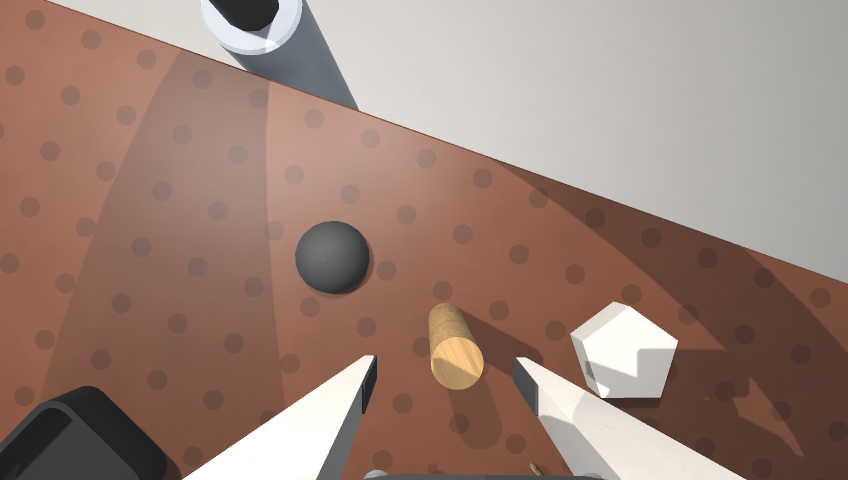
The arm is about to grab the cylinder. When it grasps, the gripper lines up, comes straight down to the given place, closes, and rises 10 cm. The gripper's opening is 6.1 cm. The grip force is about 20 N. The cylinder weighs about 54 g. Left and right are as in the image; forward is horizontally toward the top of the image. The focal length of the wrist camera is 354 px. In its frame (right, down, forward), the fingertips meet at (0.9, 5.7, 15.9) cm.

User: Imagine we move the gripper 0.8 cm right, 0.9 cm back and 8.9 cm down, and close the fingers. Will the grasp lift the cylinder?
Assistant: Yes.

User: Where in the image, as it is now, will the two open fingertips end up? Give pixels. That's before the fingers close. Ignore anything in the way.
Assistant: (405, 336) and (492, 337)

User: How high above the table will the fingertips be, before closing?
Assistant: 8.0 cm
